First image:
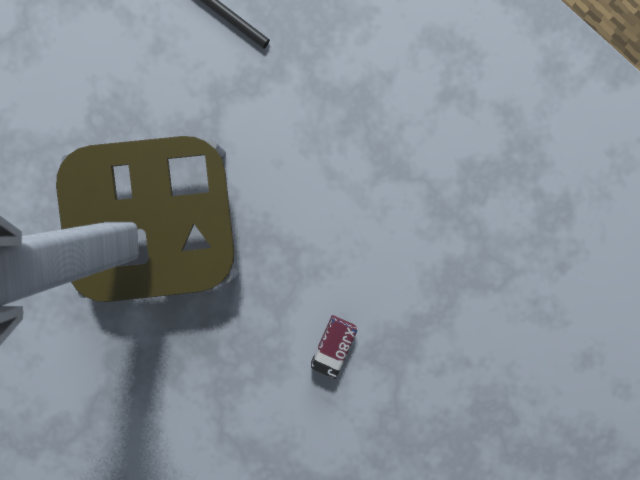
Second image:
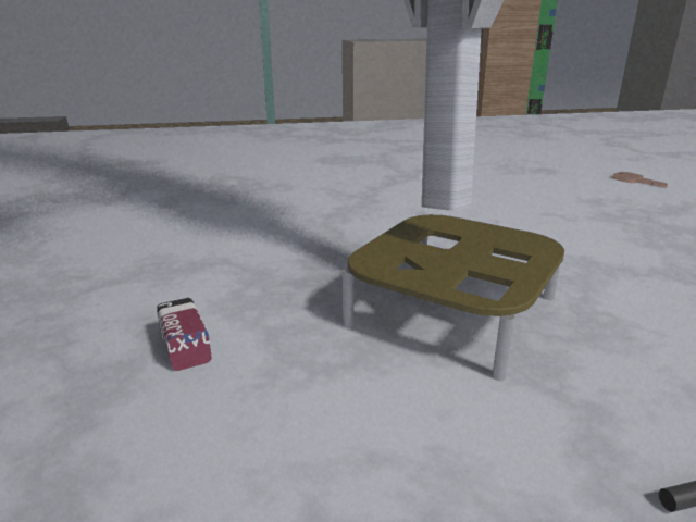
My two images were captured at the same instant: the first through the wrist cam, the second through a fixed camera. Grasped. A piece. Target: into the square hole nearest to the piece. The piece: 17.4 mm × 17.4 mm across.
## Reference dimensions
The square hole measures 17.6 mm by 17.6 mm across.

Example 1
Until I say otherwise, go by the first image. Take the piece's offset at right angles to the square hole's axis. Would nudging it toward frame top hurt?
Yes

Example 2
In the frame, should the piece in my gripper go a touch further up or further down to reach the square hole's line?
down

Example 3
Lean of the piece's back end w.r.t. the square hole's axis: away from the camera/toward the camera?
away

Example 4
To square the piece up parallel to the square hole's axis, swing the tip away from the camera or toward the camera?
away

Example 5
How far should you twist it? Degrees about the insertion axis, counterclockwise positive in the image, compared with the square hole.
+6

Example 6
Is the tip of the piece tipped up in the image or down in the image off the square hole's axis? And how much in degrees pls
up, 5°

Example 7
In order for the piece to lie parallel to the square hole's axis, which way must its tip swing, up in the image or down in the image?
down

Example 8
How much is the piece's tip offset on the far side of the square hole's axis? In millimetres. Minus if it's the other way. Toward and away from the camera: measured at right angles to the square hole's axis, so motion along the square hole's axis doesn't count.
-3

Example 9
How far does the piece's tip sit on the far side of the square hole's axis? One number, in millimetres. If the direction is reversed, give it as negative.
-3
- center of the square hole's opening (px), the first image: (129, 247)
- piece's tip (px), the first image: (120, 241)
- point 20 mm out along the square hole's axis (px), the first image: (111, 249)
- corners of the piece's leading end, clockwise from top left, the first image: (100, 222), (137, 222), (139, 260), (103, 259)
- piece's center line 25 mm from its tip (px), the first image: (86, 249)
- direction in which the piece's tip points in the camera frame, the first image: [0.10, -0.13, 0.99]
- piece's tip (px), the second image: (446, 206)
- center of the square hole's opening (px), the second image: (438, 239)
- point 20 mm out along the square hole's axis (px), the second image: (442, 197)
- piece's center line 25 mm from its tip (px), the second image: (448, 148)
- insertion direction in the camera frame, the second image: [0.00, 0.91, 0.42]
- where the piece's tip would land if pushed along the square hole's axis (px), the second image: (443, 242)
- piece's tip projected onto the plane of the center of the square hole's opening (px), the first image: (134, 240)

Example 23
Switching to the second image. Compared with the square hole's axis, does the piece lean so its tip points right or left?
right

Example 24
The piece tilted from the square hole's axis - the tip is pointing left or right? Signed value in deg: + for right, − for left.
2
